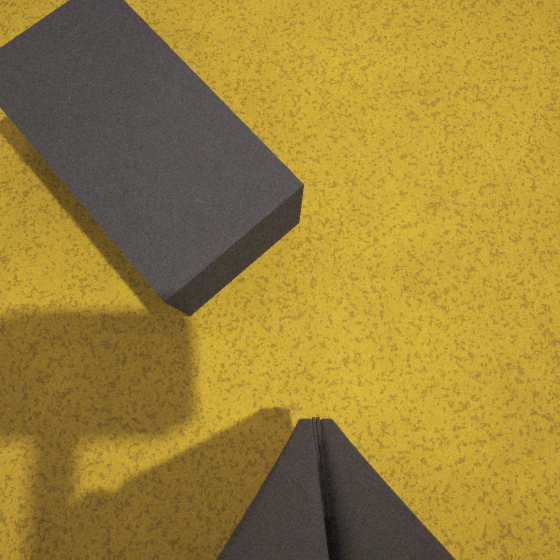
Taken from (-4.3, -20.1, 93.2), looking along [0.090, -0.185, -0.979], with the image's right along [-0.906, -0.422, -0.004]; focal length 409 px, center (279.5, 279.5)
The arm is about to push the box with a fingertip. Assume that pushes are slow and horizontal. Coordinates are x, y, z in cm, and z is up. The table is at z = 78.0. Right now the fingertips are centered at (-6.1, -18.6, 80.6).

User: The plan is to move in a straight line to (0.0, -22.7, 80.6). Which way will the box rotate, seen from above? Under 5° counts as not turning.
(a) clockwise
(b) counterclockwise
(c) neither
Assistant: c
